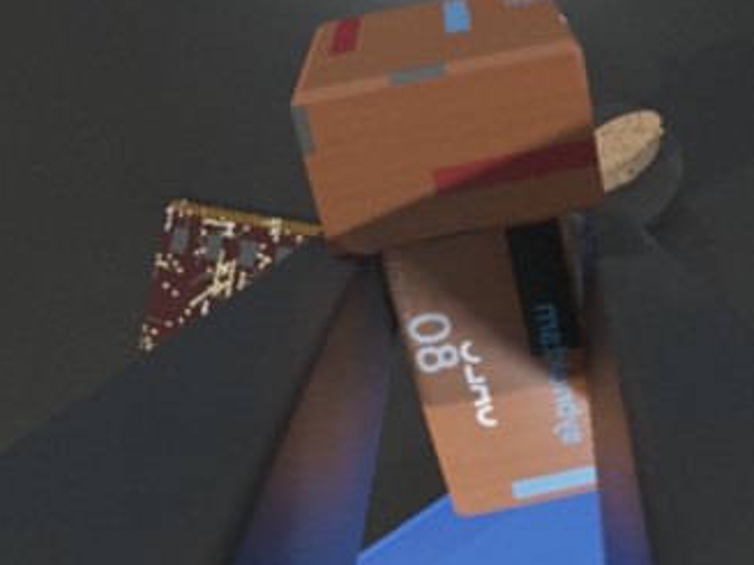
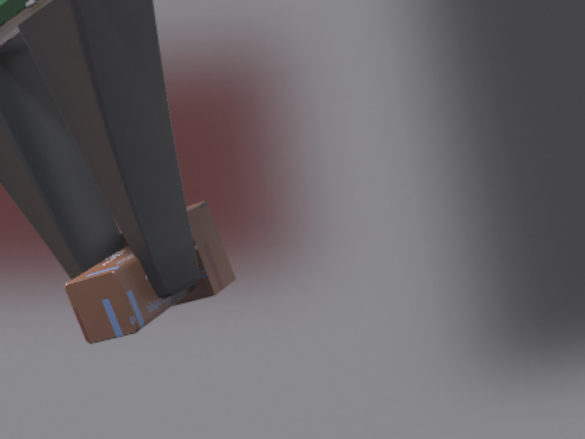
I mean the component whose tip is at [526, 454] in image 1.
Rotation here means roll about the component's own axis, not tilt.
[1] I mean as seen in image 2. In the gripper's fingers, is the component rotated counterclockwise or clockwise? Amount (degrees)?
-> clockwise, 6.5°
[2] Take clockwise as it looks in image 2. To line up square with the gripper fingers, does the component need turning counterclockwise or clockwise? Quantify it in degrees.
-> counterclockwise, 6.5°
